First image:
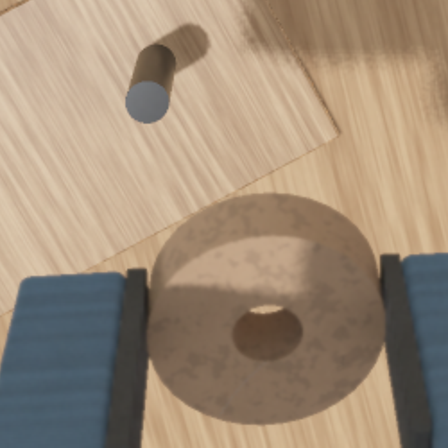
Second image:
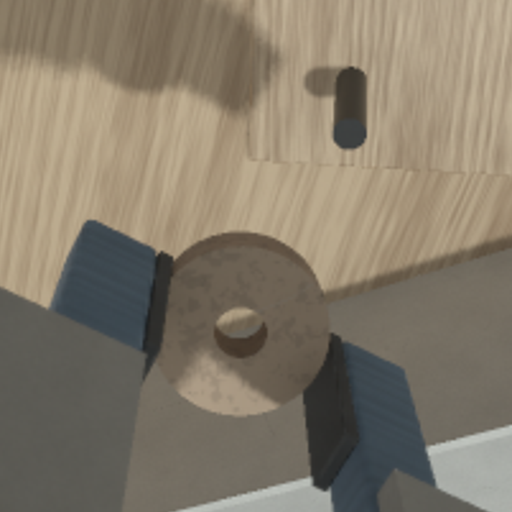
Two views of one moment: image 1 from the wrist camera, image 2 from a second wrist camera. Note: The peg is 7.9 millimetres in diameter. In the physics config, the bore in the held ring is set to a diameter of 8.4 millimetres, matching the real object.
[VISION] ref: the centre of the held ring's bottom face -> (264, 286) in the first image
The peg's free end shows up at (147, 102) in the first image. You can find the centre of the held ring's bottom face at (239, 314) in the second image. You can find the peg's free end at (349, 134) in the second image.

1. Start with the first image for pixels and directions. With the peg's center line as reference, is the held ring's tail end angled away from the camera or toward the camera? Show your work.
If it were straight, the held ring would be seen about 22° from end-on
It's seen about 38° from end-on
Its tail end leans 38 - 22 = 16° away from the camera, so its leading end points toward the camera
Answer: Away
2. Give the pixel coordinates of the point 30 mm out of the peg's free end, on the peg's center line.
(136, 150)
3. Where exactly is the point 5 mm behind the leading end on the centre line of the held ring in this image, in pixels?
(266, 312)
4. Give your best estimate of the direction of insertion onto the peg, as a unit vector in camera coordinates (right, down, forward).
[-0.12, -0.15, 0.98]
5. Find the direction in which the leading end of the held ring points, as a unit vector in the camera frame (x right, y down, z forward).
[-0.13, -0.43, 0.90]
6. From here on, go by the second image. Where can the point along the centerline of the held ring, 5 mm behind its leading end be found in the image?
(240, 324)
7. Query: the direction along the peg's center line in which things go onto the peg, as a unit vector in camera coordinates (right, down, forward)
[0.10, -0.57, 0.81]
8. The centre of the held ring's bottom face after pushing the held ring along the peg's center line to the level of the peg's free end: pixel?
(275, 93)
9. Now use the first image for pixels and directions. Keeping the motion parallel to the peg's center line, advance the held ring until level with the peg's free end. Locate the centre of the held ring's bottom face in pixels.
(256, 99)
